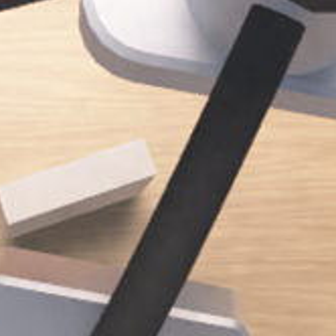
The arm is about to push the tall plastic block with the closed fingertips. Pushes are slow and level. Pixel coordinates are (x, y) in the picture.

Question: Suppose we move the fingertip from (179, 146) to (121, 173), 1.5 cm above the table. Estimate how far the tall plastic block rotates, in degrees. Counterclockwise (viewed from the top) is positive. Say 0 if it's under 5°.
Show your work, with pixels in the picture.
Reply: In the picture, it goes mostly left.
The center of mass is at (72, 190). Projected to the push's height, it's at (70, 196).
The push's line passes through the center of mass.
Pushing left, through the center of mass, slides it with almost no turn.
Answer: 0
